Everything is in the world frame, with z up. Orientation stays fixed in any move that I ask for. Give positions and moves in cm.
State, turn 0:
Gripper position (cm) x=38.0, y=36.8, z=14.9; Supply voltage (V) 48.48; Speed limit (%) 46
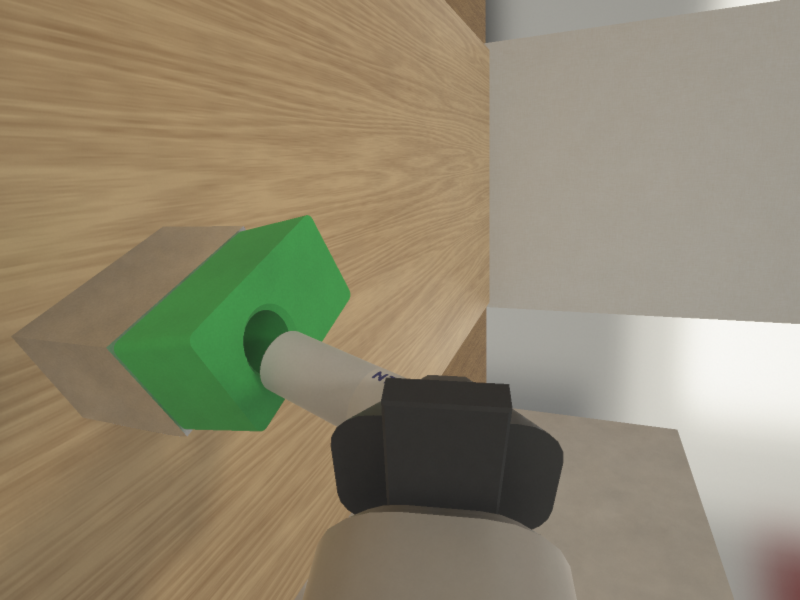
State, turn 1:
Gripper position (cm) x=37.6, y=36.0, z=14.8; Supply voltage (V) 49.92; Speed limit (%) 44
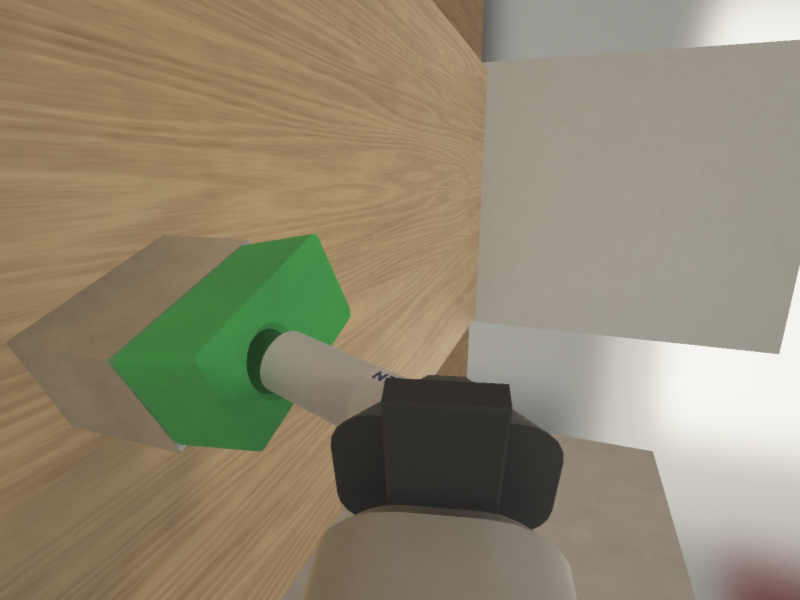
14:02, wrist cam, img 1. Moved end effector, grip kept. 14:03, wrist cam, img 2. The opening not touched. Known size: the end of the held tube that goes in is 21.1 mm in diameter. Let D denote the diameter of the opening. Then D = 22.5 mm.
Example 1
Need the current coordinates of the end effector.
x=37.6, y=36.0, z=14.8
